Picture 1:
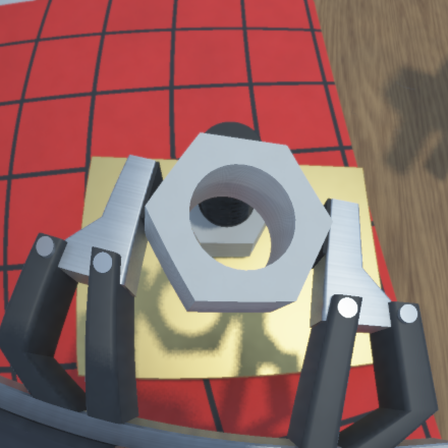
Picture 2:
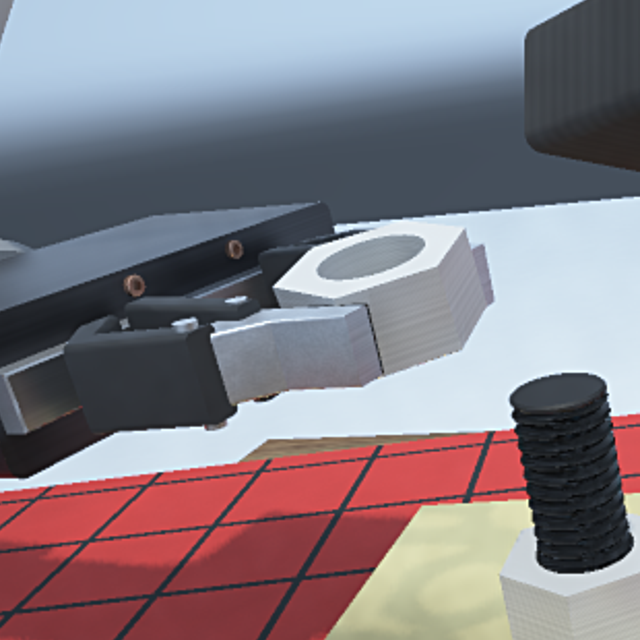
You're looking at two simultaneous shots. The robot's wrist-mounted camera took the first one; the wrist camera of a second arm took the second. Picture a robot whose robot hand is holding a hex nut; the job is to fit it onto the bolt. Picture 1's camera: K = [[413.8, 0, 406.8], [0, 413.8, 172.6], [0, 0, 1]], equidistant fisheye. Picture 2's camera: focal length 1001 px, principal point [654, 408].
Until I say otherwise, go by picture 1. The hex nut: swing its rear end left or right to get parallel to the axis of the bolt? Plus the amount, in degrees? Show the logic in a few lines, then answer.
Leading end at [226, 240]
20 mm back along its center line: [243, 215]
If it were straight, that would be at [229, 212]
The difference has a component of 14.6 px right
At about 4.41 px/mm, that's 14.6 / 4.41 = 3.3 mm
Its rear end leans asin(3.3 / 20) = 9° that way, so its leading end points left
Answer: Left, 9 deg

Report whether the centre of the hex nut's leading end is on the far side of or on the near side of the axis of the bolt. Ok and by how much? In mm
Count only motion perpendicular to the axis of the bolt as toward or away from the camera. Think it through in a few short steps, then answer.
Picture 1: leading end at [226, 240], bolt at [231, 149]
Picture 2: leading end at [398, 336], bolt at [557, 388]
Let g be the gap along the axis, d the offset away from picture 1's camera, and s the offset to the right in picture 1
s ≈ 1.1 mm
In picture 1 it looks -23.9 mm out along the axis: 0.5 g + 0.87 d - 0.01 s = -23.9
In picture 2 it looks 18.4 mm out along the axis: 0.94 g - 0.11 d - 0.31 s = 18.4
Solving: g = 15.7 mm, d = -36.5 mm
Answer: Near side, 36.5 mm
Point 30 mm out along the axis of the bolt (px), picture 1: [238, 94]
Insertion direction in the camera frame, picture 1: [-0.41, 0.45, 0.79]
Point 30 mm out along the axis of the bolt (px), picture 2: [535, 263]
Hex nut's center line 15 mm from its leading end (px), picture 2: [378, 278]
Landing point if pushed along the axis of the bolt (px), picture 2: [412, 397]
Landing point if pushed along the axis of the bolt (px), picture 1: [225, 255]

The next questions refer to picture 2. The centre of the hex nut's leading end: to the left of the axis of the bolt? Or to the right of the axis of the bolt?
Left
